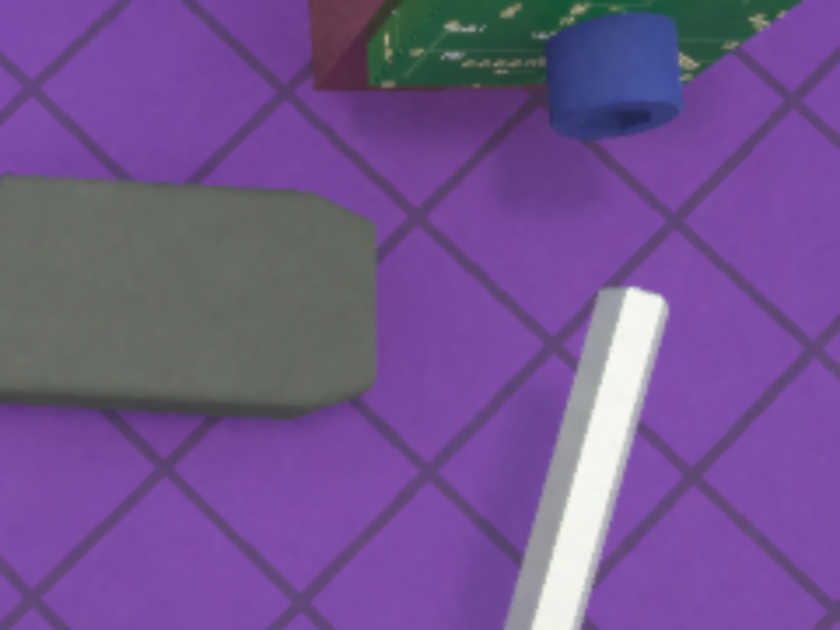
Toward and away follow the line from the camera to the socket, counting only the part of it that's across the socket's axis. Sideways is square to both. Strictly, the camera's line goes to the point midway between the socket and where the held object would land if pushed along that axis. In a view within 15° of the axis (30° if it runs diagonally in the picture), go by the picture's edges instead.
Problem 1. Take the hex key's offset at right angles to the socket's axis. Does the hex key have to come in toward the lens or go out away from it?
out

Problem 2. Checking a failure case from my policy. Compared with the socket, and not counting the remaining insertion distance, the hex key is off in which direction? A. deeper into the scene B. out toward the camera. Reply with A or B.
B

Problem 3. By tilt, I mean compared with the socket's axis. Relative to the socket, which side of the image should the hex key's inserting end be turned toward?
Left

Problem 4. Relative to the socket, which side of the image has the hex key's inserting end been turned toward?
Right
